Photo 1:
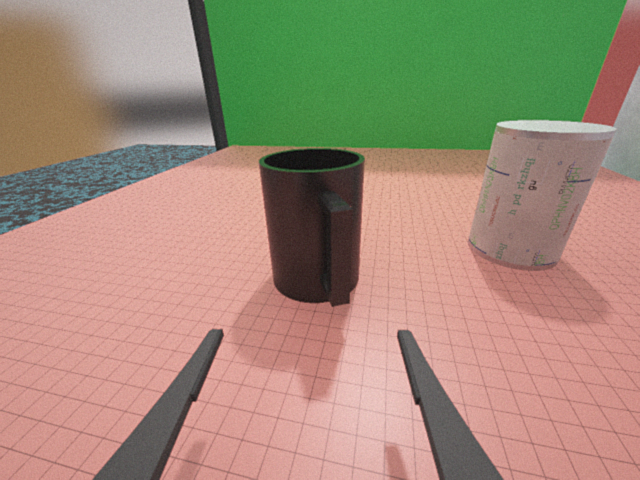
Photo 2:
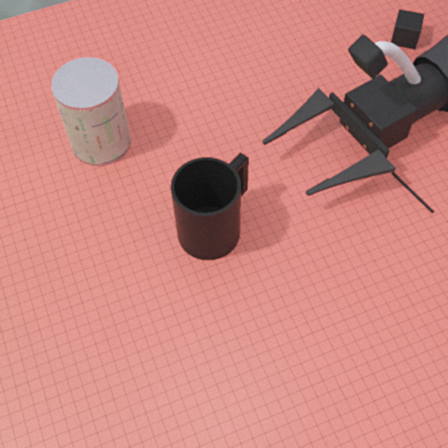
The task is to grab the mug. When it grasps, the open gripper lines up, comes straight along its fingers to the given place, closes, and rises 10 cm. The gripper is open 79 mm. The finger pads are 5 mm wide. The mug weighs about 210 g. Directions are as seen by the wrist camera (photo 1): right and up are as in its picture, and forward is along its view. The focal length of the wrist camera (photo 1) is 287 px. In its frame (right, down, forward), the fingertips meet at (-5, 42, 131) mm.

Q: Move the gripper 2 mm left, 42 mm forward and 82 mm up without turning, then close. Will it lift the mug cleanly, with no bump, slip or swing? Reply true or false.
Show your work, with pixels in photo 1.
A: Open fingertips: (244, 174) and (375, 172)
Their height above the table: 95 mm
Way in: clear.
The fingers overlap it by 7 mm from their tips.
They meet a corner or a slope.
That's too steep for friction to hold.
Answer: false

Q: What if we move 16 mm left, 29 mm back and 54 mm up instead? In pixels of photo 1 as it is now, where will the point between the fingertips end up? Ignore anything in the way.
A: (259, 206)

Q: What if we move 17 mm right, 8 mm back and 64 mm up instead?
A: (348, 188)

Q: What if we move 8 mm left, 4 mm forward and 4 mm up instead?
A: (292, 321)

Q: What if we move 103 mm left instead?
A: (83, 332)

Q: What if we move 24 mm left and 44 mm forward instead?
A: (273, 308)

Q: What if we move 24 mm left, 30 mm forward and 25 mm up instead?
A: (268, 270)
